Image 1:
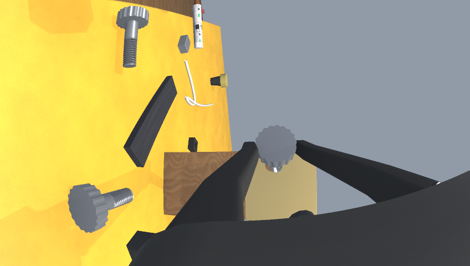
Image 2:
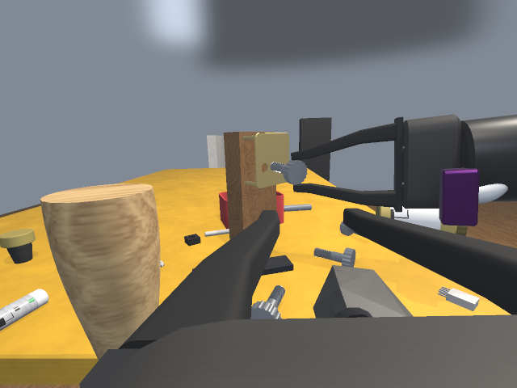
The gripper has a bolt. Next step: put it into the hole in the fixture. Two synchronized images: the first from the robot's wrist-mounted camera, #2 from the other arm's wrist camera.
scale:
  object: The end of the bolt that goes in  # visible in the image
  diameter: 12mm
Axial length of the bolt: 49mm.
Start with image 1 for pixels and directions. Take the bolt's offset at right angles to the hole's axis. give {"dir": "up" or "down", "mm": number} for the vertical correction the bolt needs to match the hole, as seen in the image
{"dir": "up", "mm": 2.6}
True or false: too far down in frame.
True
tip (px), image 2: (273, 166)
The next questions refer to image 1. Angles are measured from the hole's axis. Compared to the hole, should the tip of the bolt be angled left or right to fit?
Left.
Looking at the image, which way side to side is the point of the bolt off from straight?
Right
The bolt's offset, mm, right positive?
2.7 mm
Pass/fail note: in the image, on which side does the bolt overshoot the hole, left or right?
Right
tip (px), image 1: (275, 166)
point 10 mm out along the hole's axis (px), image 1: (272, 164)
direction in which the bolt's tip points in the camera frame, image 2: [-0.52, -0.27, 0.81]
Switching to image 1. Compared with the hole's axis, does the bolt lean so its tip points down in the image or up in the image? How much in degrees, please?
down, 16 degrees
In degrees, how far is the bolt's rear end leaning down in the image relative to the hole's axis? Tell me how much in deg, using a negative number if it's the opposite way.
-16
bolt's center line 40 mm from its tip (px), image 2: (292, 171)
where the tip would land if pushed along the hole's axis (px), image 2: (265, 165)
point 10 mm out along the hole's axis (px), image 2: (270, 168)
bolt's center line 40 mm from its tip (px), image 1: (275, 148)
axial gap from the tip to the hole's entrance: 13.5 mm
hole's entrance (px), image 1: (271, 164)
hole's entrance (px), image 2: (264, 167)
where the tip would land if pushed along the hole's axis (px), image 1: (274, 167)
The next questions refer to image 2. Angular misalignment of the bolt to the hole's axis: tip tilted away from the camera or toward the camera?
away
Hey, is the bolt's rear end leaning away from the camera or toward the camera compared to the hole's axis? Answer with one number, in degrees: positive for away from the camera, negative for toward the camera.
-16
